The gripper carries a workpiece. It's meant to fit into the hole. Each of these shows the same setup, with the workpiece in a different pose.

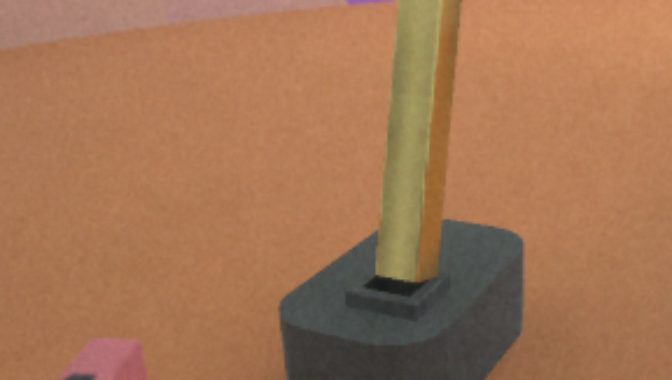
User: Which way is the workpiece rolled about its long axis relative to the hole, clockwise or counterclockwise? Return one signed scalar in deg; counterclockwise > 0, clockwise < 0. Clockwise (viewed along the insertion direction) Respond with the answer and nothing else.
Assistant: -0.3

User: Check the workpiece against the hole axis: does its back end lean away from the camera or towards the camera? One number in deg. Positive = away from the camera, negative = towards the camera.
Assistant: 13.4
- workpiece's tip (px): x=406, y=275
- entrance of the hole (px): x=398, y=281
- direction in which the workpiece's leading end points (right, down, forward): [-0.09, 0.99, 0.14]

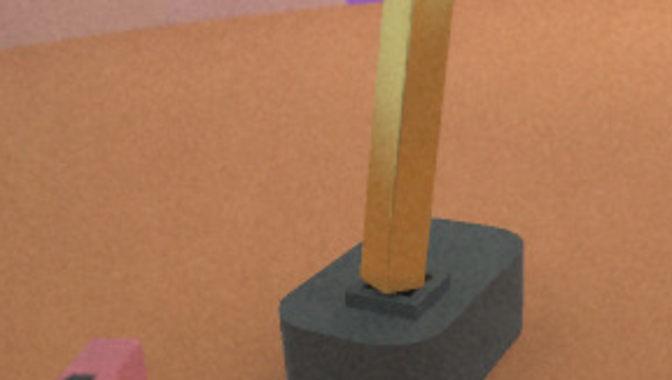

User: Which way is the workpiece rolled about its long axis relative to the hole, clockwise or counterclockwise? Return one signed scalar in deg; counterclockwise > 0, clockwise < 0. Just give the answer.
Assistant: -28.1

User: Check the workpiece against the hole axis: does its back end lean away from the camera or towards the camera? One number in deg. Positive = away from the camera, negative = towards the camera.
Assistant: 3.4
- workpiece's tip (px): x=391, y=281
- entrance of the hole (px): x=398, y=281
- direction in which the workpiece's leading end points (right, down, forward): [-0.11, 0.95, 0.30]

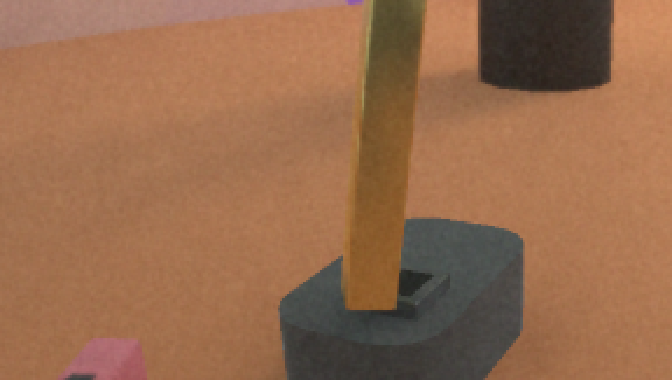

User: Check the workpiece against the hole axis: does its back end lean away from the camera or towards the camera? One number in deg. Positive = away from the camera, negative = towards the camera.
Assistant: -0.9
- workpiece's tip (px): x=367, y=297
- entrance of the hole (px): x=398, y=281
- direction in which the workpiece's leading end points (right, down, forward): [-0.12, 0.92, 0.37]

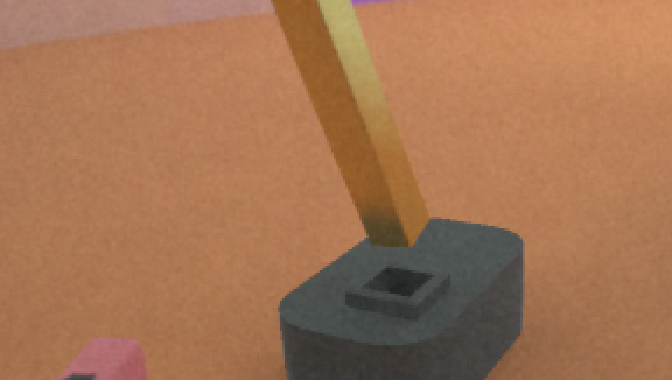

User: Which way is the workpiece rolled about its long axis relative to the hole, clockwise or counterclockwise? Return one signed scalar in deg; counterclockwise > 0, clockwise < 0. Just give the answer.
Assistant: 0.0

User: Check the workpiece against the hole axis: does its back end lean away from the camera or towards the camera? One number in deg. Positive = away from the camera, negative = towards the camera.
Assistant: -11.4
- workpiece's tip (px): x=400, y=231
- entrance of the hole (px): x=398, y=281
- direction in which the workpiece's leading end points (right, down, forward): [0.27, 0.79, 0.54]
